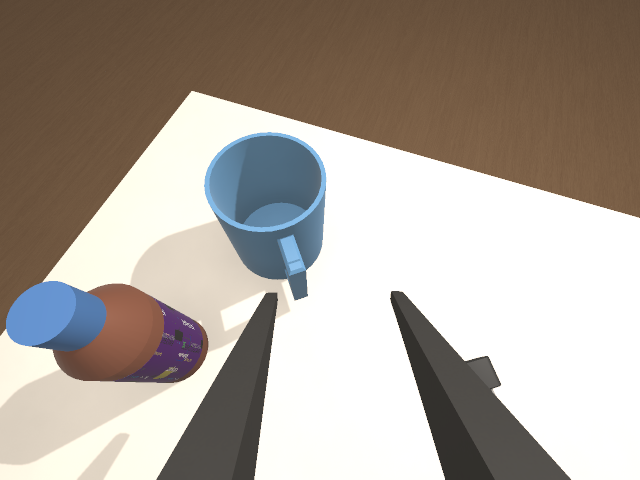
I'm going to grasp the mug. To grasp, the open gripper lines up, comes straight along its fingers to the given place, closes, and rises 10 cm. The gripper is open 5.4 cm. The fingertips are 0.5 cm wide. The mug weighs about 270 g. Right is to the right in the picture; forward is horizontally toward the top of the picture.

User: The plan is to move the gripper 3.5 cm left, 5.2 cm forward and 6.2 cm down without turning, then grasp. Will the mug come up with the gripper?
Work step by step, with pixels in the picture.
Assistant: Open fingertips: [242, 248] and [317, 248]
Their height above the table: 7.6 cm
Way in: clear.
The fingers overlap it by 2.3 cm from their tips.
Width at the pads: 1.5 cm
Once gripped, the pads press on it head-on.
Weight: about 270 g
Center of mass: [276, 223]
The pads can hold that.
Answer: Yes.

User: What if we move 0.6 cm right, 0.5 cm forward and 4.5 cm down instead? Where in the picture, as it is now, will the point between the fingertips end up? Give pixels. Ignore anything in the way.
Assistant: [338, 307]

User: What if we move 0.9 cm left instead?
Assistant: [315, 295]

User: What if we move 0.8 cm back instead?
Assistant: [333, 313]

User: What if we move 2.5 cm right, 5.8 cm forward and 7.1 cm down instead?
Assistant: [360, 246]
